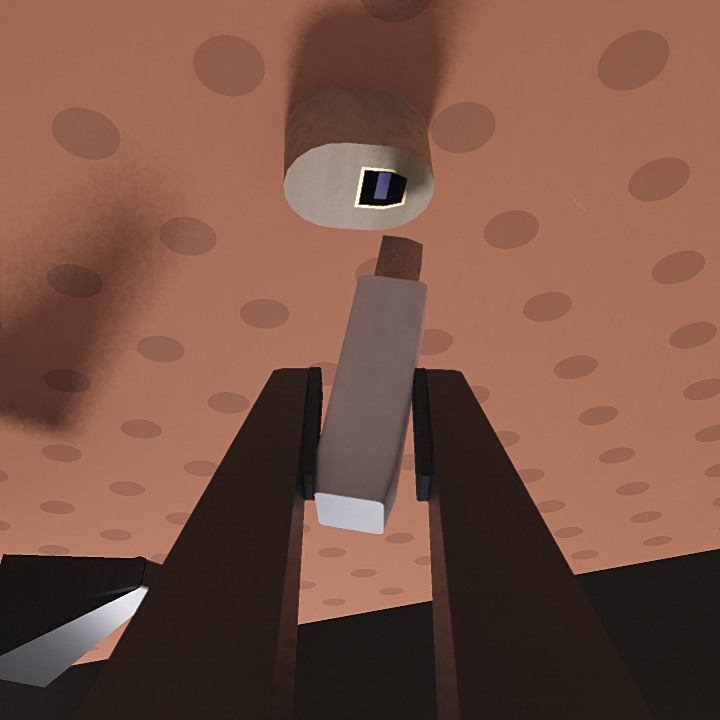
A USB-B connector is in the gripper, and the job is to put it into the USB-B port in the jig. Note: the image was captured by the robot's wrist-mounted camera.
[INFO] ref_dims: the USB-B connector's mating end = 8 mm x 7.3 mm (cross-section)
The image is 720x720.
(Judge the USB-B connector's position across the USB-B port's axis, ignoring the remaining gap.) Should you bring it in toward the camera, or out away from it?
In toward the camera
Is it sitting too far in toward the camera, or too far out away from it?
Too far out away from it
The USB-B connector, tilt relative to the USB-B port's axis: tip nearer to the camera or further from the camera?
further
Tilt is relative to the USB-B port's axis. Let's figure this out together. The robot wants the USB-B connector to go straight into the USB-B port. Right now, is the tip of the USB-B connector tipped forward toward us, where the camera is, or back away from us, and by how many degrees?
Back away from us, 2 degrees.
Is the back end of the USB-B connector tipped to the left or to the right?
left
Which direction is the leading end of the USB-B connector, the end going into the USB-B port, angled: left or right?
right
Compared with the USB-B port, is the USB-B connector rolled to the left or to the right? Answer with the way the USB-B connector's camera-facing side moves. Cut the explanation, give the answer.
left
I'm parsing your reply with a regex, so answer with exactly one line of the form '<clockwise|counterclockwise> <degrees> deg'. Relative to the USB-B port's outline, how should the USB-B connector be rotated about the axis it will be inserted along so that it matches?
clockwise 9 deg
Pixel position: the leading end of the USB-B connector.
x=402, y=251
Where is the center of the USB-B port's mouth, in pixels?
x=382, y=189
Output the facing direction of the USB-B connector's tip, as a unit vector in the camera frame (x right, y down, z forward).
[0.18, -0.81, 0.56]
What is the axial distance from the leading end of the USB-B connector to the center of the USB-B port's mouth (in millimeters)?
8.4
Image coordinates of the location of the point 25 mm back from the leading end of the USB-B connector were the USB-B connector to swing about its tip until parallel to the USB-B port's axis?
x=413, y=365
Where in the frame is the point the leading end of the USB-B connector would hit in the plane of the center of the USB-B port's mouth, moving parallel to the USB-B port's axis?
x=399, y=218
